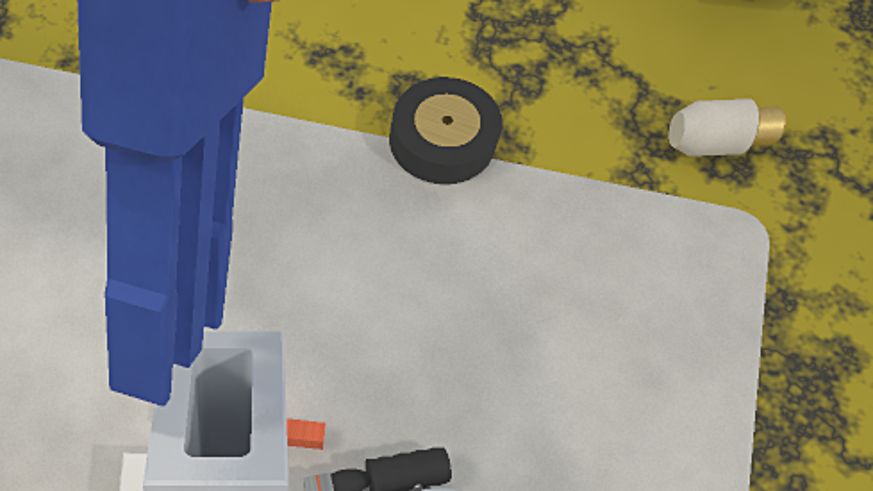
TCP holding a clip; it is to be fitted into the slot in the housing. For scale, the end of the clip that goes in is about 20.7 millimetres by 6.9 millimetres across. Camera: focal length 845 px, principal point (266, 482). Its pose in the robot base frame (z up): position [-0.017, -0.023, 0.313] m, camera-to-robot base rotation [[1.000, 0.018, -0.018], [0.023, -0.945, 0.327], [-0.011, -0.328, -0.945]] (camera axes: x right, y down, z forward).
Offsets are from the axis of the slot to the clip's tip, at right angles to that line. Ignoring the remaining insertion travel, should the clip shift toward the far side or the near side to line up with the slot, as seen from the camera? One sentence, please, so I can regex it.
It should shift toward the near side.

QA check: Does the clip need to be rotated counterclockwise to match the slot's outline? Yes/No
Yes

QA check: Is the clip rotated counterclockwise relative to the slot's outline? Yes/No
No

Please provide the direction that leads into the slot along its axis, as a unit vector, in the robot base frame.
[0.00, -0.45, -0.89]

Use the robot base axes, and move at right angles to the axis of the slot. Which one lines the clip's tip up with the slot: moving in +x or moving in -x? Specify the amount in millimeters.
5.9 mm +x

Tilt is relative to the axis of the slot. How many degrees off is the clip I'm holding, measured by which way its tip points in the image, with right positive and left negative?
-7°

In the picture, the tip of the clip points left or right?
left

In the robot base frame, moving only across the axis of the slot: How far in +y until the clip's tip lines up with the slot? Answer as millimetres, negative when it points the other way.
-0.1

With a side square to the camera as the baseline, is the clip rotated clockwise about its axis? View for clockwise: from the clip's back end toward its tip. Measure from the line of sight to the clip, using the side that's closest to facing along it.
yes

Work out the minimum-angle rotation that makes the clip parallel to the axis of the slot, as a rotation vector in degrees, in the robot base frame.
[0, -6, 3]
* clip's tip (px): (169, 353)
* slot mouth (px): (220, 398)
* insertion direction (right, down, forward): [0.00, 0.71, 0.70]
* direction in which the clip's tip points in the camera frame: [-0.12, 0.70, 0.70]
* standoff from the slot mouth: 6.6 mm
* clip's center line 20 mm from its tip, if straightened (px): (153, 194)
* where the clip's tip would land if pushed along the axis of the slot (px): (173, 397)
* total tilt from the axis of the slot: 7 degrees
